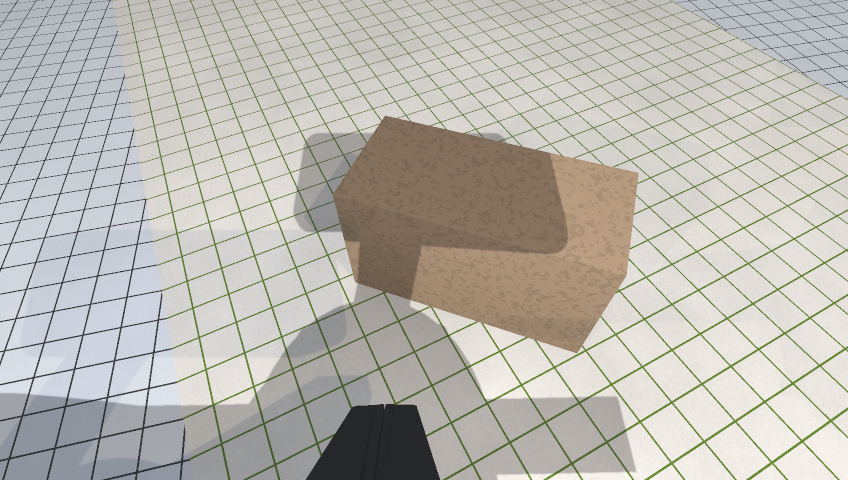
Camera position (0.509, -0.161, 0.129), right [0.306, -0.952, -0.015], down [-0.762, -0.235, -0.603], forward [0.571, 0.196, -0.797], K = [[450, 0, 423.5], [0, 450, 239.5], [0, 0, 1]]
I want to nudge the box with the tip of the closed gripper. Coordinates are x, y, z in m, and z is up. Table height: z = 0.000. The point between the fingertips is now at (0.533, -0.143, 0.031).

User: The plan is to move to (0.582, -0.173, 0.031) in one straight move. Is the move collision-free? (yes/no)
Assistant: no

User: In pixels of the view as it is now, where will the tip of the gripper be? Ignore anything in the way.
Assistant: (555, 264)

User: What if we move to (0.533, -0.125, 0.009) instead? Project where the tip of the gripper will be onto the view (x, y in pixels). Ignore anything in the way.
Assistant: (325, 414)

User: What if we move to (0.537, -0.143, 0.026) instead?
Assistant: (393, 400)

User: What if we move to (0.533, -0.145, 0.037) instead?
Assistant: (389, 405)

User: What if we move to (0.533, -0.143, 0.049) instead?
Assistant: (376, 381)

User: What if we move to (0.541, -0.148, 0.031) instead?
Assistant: (417, 383)
